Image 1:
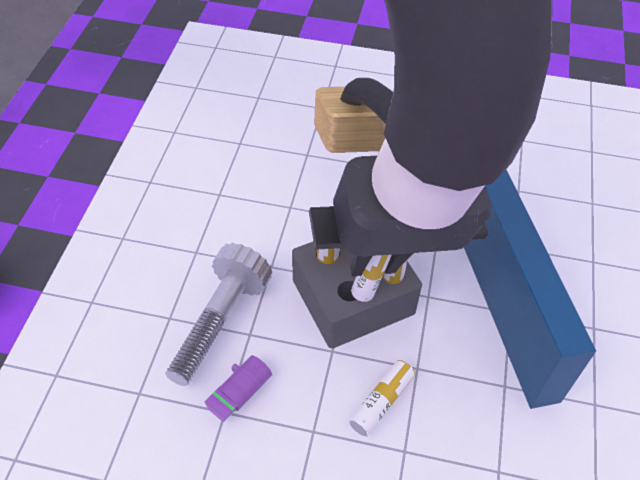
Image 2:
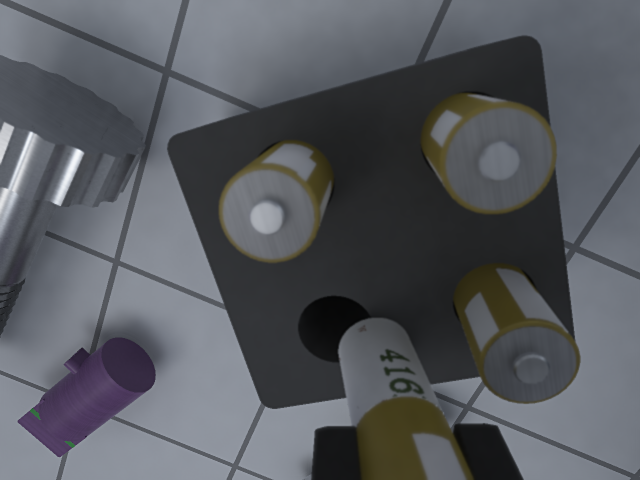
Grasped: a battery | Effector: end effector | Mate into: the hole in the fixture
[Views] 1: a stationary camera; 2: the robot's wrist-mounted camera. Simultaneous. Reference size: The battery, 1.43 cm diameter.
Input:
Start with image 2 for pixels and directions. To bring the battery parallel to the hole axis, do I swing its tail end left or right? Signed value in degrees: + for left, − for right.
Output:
10
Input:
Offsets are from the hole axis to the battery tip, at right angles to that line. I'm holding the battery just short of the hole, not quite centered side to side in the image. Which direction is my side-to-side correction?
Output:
Leftward.
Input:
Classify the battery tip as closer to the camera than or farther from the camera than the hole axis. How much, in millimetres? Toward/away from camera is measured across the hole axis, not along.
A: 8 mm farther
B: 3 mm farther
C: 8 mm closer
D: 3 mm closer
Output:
B
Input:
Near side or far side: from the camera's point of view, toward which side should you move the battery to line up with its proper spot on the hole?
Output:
Near side
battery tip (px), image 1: (362, 292)
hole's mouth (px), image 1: (349, 291)
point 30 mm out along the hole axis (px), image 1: (351, 263)
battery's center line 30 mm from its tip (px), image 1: (374, 264)
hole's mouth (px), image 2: (335, 330)
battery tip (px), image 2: (374, 348)
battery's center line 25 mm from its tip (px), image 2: (403, 443)
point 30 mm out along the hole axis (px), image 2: (320, 441)
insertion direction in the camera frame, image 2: [0.11, -0.34, 0.94]
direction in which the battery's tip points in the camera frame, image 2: [-0.07, -0.34, 0.94]
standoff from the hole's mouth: 1 mm
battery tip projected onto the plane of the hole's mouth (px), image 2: (374, 345)
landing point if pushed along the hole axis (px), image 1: (362, 293)
